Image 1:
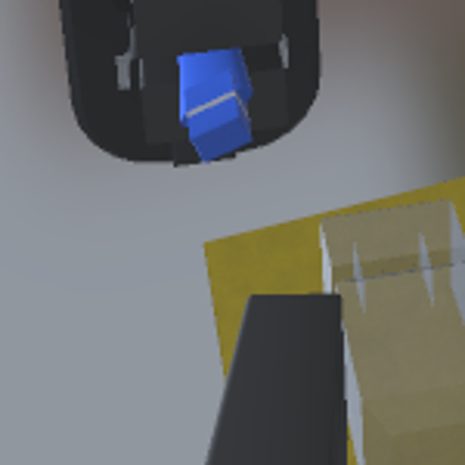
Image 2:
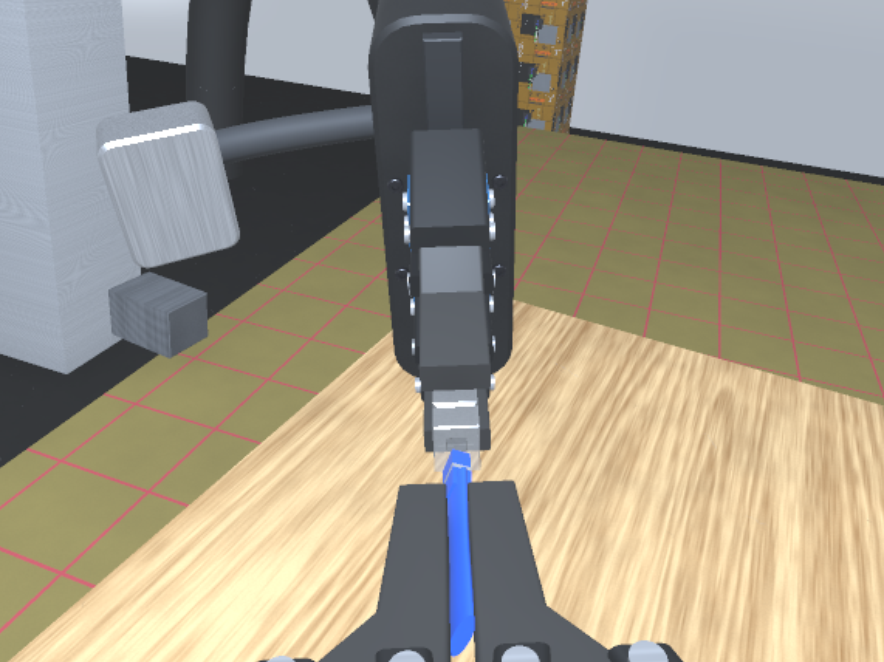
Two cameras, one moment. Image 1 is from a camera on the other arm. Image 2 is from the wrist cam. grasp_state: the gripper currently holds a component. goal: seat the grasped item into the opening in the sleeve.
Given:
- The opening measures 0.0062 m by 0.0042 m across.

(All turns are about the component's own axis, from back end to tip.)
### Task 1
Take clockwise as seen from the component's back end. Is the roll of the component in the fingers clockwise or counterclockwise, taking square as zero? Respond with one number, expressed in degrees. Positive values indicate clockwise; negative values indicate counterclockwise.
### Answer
21.0

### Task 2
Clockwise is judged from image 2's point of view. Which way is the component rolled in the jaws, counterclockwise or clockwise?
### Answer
clockwise

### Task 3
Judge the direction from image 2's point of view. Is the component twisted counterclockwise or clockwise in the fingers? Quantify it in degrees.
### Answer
clockwise, 21.0 degrees

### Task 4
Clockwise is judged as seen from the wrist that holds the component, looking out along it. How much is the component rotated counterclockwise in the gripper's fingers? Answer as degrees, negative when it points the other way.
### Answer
-21.0
